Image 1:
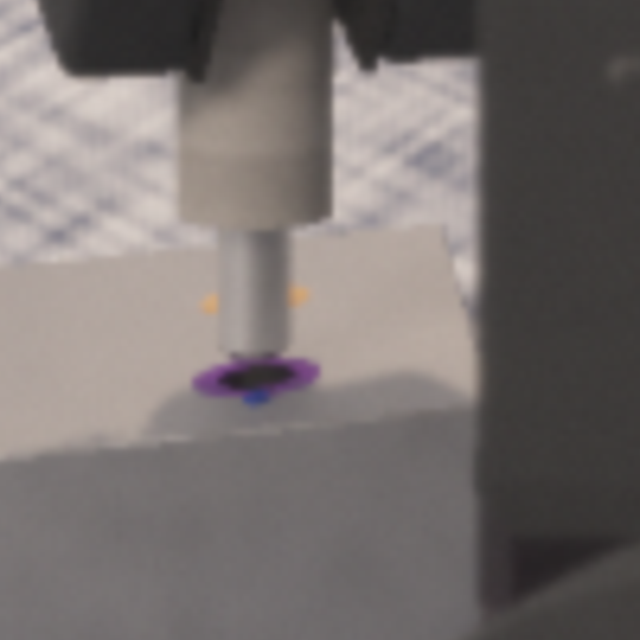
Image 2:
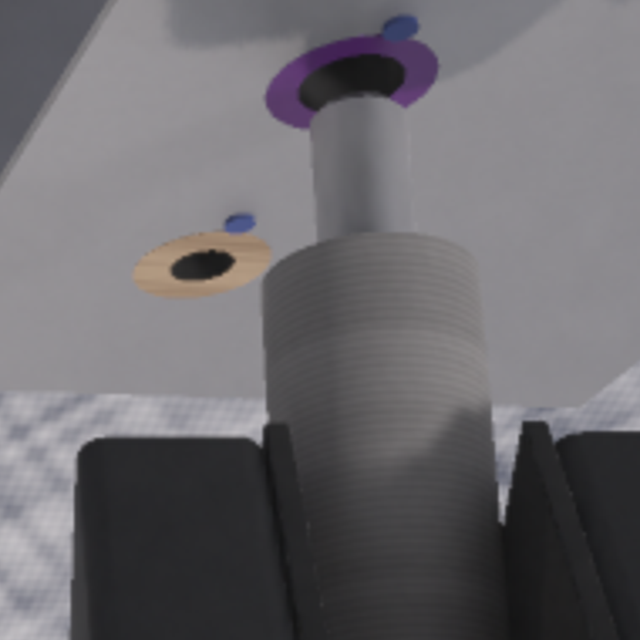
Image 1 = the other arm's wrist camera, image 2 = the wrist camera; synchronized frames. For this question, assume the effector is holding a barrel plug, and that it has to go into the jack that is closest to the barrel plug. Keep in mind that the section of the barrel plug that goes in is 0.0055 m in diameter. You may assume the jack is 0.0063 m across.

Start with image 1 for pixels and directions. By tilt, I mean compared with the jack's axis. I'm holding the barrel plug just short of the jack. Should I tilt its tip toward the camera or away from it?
Away from the camera.
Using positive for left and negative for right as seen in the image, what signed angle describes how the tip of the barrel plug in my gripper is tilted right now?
5°
